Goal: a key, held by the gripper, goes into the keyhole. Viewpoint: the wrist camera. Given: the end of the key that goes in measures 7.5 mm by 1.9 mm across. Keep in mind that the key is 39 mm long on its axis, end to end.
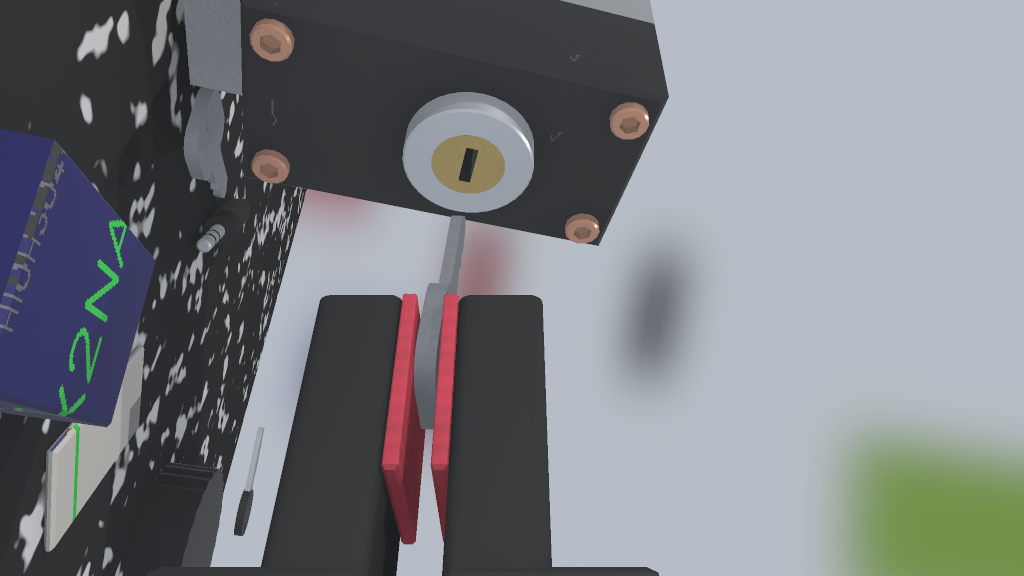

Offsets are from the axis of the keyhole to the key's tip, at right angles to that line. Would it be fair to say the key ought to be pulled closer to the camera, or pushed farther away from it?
pulled
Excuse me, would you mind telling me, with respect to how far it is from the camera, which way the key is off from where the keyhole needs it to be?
Too far from the camera
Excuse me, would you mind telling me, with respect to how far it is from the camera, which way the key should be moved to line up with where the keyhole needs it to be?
Nearer the camera
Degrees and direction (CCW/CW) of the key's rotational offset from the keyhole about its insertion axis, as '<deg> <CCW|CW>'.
14 CCW
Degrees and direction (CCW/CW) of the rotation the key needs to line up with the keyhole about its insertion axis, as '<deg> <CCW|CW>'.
14 CW
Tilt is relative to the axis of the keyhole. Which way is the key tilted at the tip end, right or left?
Right
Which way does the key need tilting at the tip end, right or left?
Left
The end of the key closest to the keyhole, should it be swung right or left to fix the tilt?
It should be swung left.
